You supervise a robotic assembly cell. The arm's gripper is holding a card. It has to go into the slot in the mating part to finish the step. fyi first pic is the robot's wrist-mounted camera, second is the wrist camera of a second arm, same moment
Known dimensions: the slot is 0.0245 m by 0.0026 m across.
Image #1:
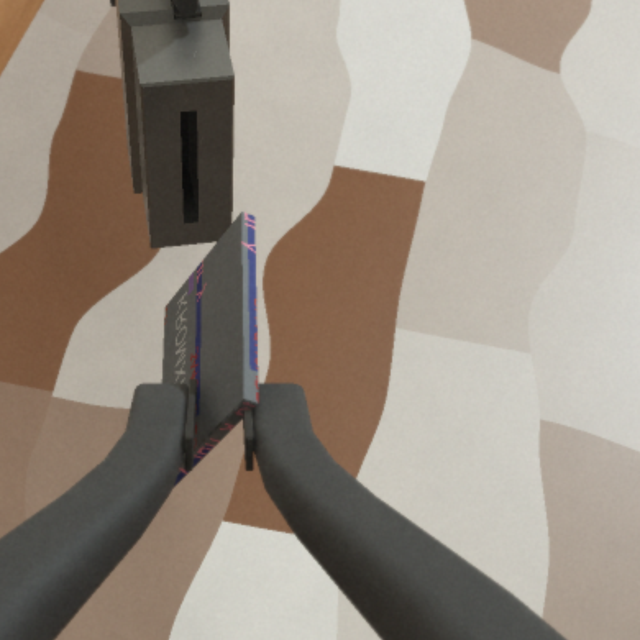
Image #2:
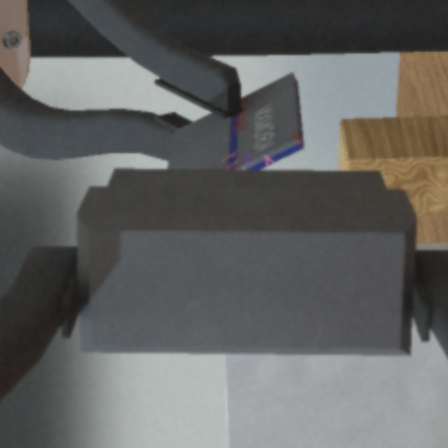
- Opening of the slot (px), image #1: (190, 169)
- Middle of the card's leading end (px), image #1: (207, 262)
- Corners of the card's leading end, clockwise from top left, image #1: (241, 210), (254, 215), (177, 310), (164, 305)
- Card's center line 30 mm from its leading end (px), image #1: (205, 435)
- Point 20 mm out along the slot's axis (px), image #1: (207, 263)
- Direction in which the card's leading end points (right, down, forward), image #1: [0.00, -0.79, 0.61]
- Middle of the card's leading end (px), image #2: (232, 177)
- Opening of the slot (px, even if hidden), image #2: (246, 218)
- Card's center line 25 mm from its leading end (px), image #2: (234, 120)
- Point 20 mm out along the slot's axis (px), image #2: (247, 181)
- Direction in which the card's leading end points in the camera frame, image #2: [-0.01, 0.40, -0.92]
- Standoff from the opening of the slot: 21.9 mm
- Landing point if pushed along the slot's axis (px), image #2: (229, 217)
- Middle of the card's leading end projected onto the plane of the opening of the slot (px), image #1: (188, 159)
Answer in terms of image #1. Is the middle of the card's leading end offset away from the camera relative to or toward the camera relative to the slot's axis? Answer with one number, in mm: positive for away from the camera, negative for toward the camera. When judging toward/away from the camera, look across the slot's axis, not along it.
-2.3
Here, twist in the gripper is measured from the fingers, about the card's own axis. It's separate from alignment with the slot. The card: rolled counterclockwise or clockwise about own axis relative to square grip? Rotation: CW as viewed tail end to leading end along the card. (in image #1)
Clockwise
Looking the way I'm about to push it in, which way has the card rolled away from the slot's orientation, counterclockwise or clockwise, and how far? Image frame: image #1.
Clockwise, 28.4°.
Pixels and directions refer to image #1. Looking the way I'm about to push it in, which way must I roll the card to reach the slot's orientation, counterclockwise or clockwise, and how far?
Counterclockwise, 28.4°.
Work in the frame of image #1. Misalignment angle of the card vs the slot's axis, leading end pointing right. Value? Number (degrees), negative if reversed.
8.3
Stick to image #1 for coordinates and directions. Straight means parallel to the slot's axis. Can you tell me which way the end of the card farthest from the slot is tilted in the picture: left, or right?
Left
